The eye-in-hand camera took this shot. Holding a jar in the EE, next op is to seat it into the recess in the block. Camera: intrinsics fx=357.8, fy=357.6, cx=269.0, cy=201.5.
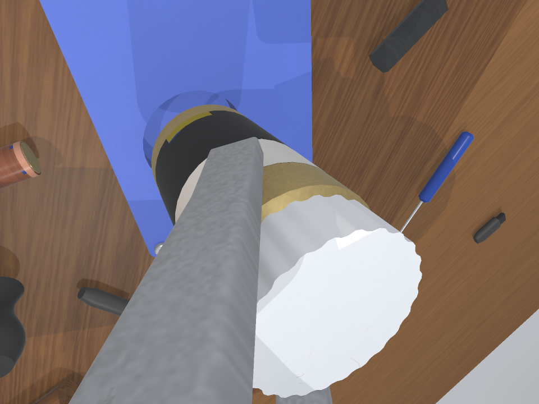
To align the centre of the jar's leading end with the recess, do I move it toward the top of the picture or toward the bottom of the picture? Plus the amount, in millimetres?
4.1 mm down
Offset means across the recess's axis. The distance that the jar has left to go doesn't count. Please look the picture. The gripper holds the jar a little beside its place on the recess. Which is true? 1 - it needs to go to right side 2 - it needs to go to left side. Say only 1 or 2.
1
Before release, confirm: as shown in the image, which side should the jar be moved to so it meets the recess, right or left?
Right
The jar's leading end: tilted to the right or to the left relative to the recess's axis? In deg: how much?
1 degree right
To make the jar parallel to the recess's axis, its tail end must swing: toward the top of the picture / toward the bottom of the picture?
Down
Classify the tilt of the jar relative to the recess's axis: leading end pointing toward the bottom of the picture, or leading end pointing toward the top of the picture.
Down
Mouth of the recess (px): [196, 141]
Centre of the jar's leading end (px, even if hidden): [208, 159]
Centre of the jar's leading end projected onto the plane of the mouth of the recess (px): [190, 133]
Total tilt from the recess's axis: 7 degrees
